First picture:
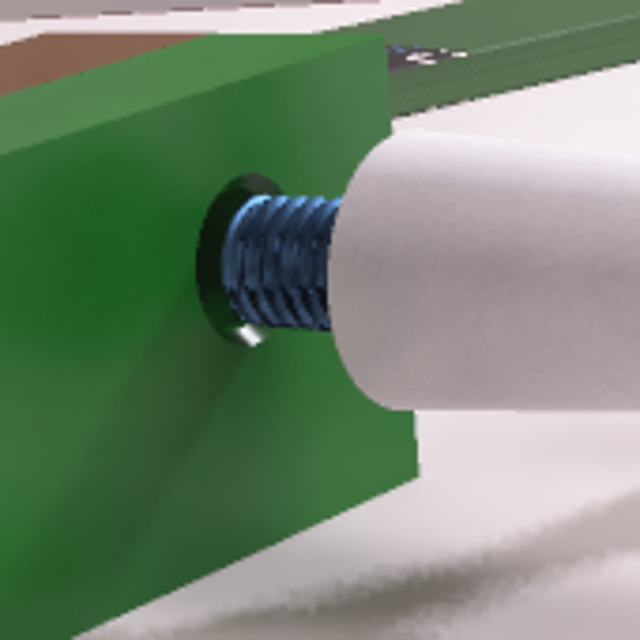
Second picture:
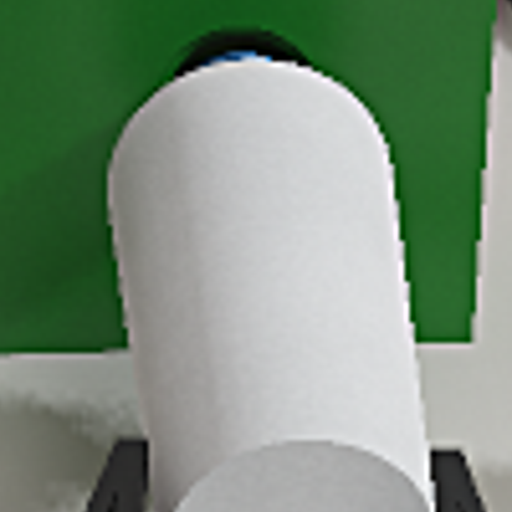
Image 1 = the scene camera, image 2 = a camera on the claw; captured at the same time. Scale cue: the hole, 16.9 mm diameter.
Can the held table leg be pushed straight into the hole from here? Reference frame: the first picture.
Yes. It's lined up and straight, so push it straight in.
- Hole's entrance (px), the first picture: (248, 259)
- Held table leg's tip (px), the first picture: (257, 260)
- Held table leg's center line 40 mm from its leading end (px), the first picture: (552, 279)
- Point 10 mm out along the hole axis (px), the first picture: (318, 264)
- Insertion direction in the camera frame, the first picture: [-0.69, -0.07, 0.72]
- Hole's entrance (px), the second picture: (238, 103)
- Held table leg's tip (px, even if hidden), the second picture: (238, 107)
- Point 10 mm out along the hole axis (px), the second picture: (243, 140)
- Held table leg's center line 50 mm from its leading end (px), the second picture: (268, 324)
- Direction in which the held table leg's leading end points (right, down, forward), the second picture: [-0.06, -0.41, 0.91]
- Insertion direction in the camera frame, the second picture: [-0.07, -0.41, 0.91]
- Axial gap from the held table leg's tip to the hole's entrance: 1.2 mm
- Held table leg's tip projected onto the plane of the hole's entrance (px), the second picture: (238, 103)
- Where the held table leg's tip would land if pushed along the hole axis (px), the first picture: (248, 259)

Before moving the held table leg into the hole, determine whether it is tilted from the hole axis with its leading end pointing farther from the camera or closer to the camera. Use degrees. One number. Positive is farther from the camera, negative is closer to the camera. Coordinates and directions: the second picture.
0.2
